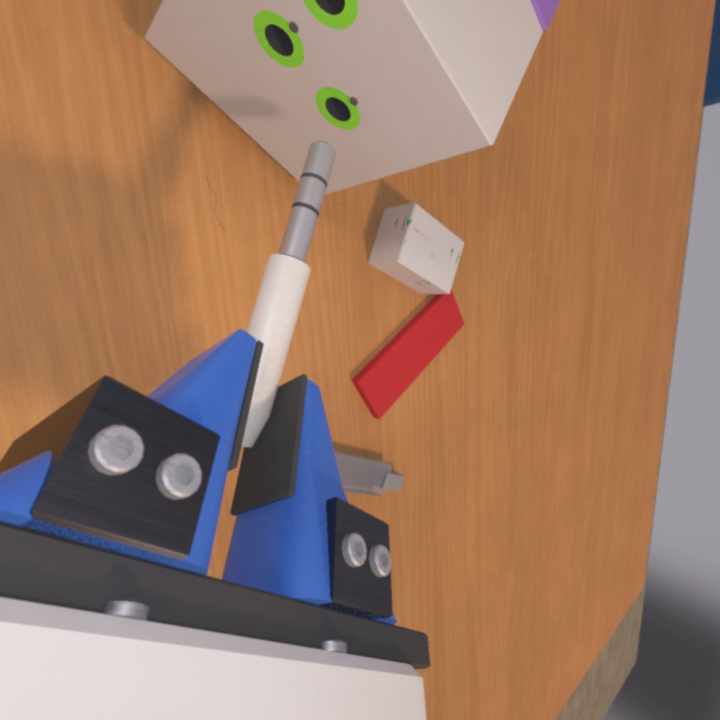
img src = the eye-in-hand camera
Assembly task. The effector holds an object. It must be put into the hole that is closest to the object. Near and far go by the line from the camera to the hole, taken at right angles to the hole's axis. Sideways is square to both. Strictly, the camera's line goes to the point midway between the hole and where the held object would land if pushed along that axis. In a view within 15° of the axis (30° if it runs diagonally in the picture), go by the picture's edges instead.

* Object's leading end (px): (324, 147)
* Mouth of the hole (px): (338, 109)
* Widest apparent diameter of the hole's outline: 30 px
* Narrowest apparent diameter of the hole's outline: 18 px
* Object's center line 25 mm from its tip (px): (295, 243)
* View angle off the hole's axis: 53 deg
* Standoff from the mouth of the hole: 10.1 mm
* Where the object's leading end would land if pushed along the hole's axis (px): (341, 113)
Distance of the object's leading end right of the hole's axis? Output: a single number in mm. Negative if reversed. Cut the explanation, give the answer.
+1.2
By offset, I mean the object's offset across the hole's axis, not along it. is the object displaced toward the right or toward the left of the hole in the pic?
toward the right
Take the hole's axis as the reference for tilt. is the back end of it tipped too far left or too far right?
right
